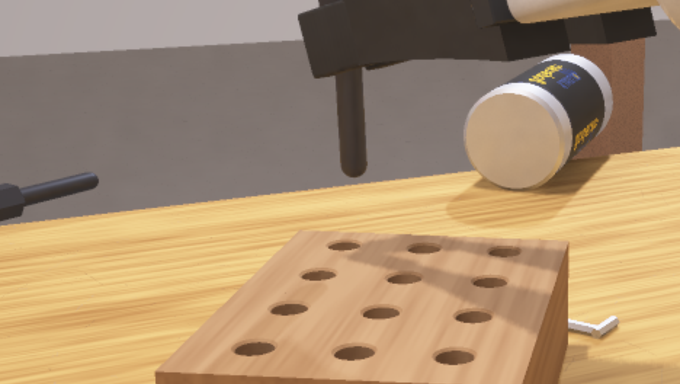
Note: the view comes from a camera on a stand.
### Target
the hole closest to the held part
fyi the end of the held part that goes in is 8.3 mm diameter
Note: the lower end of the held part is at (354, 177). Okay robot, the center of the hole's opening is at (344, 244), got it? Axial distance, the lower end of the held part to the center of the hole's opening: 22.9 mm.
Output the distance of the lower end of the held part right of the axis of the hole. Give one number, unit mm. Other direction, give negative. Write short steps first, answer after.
Tip at (354, 177), hole at (344, 244)
Gap along the axis ≈ 22.9 mm
Pushed straight in, it lands at (357, 246)
Its miss has a component of 13.5 px right
Scale that way ≈ 3.19 px/mm
Offset = 13.5 / 3.19 = 4.2 mm
Answer: +4.2
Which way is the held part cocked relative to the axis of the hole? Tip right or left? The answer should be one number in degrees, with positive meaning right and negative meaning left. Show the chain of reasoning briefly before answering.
Tip at (354, 177)
30 mm back along its center line: (349, 82)
If it were straight, that would be at (350, 83)
The difference has a component of 1.1 px left
At about 3.32 px/mm, that's 1.1 / 3.32 = 0.3 mm
Its back end leans asin(0.3 / 30) = 1° that way, so its tip points right
Answer: +1
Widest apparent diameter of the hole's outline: 32 px
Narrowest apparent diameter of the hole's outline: 10 px
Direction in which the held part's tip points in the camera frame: [0.00, 0.97, 0.26]
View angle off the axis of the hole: 72°
